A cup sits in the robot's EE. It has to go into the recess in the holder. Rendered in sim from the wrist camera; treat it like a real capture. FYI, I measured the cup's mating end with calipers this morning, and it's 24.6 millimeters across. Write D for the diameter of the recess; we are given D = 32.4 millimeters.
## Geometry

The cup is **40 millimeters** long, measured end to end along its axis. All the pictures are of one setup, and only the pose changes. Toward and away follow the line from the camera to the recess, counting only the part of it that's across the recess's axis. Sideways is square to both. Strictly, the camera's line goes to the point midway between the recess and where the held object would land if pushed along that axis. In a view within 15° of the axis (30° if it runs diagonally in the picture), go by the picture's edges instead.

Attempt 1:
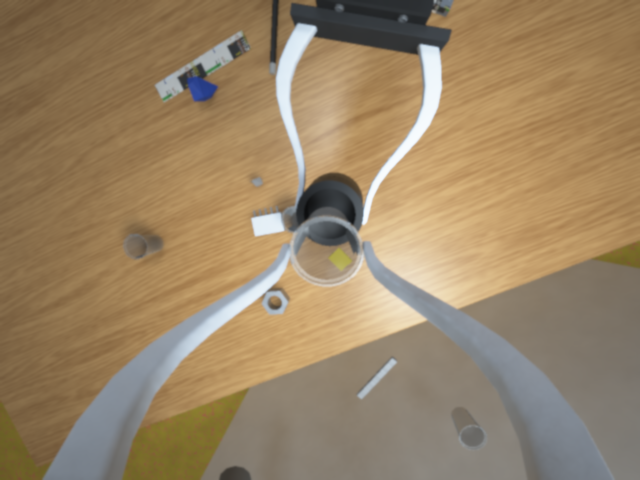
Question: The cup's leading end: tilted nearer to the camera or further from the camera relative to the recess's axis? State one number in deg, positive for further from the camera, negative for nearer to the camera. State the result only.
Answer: 3

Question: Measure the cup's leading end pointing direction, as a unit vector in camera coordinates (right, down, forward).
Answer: [0.04, -0.33, 0.94]

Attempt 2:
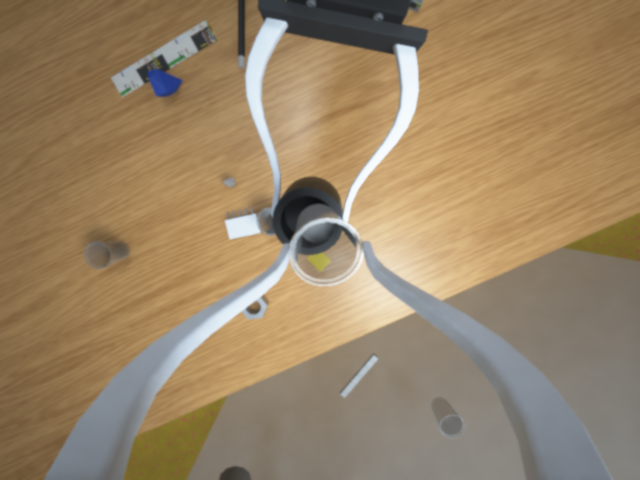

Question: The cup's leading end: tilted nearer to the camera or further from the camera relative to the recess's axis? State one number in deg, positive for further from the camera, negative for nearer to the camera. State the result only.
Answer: 2

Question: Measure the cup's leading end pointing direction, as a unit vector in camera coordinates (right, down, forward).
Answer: [-0.11, -0.38, 0.92]

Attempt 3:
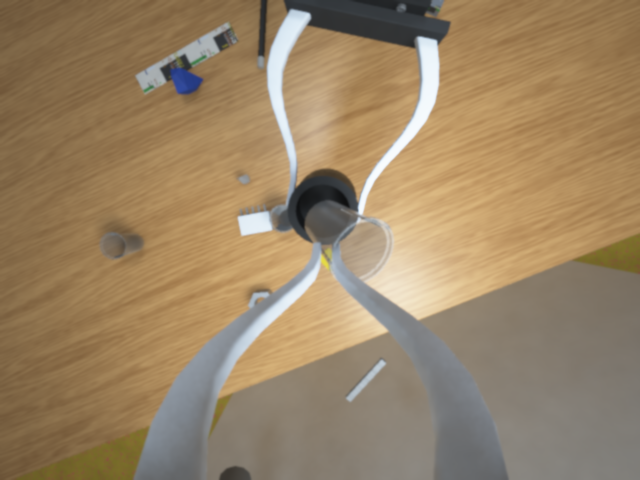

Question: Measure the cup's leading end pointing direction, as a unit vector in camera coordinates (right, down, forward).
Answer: [-0.42, -0.42, 0.81]

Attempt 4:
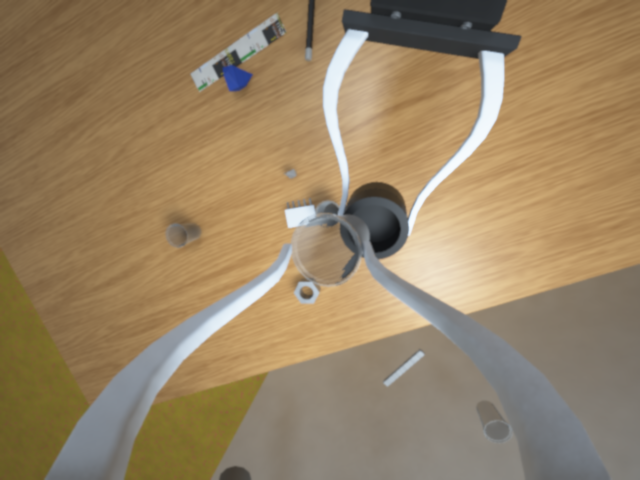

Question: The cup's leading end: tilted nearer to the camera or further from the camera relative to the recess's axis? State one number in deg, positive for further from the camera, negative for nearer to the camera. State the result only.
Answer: 13

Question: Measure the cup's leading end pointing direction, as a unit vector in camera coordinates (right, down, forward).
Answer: [0.37, -0.19, 0.91]

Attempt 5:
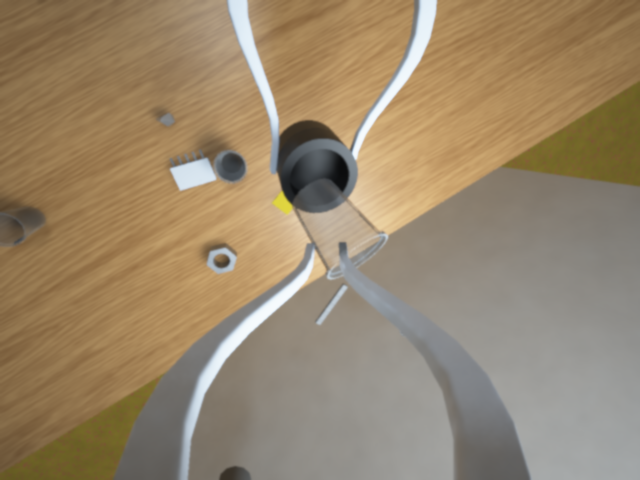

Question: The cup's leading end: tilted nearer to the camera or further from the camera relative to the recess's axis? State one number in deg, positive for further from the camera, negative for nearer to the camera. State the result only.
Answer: -30

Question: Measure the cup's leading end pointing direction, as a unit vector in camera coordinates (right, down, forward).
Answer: [-0.53, -0.77, 0.35]

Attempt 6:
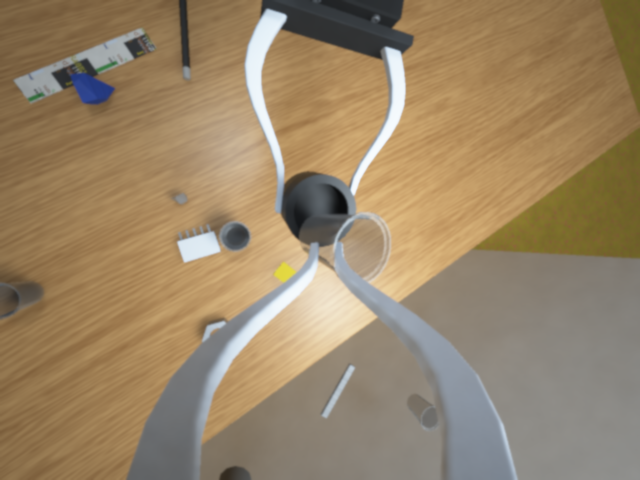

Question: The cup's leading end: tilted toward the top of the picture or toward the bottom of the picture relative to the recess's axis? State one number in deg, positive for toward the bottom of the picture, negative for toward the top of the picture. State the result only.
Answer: 4

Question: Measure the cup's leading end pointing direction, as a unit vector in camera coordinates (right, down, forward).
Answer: [-0.52, -0.17, 0.83]

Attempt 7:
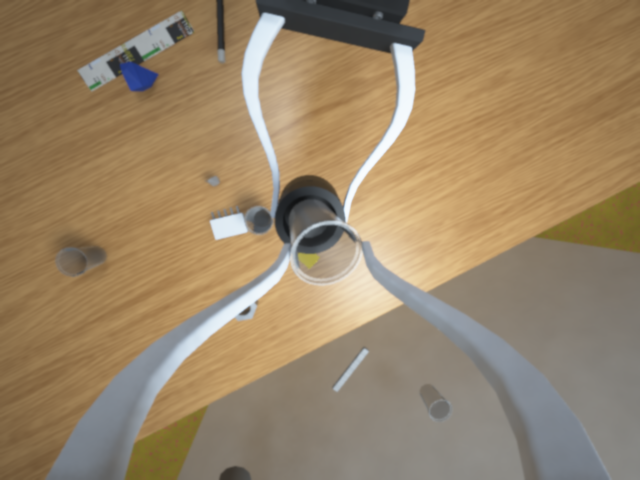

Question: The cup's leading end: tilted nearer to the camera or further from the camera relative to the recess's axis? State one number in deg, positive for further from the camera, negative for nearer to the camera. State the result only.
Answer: -6

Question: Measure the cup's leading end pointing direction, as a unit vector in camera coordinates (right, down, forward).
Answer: [-0.23, -0.47, 0.85]

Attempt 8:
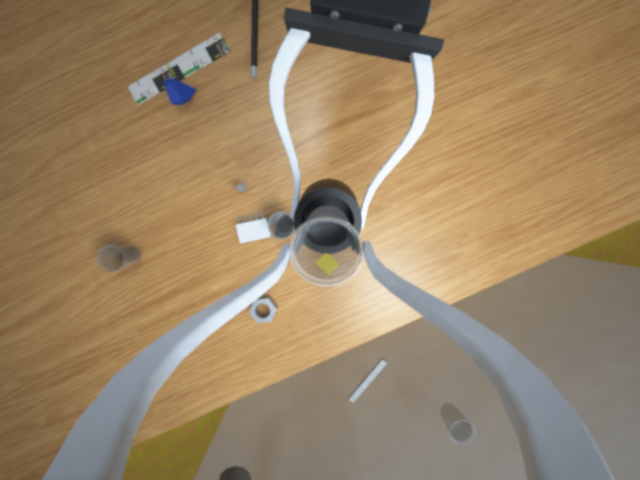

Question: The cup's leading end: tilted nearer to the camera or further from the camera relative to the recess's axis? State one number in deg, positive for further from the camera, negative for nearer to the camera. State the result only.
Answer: 0

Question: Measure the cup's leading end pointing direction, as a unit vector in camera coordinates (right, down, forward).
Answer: [0.04, -0.36, 0.93]
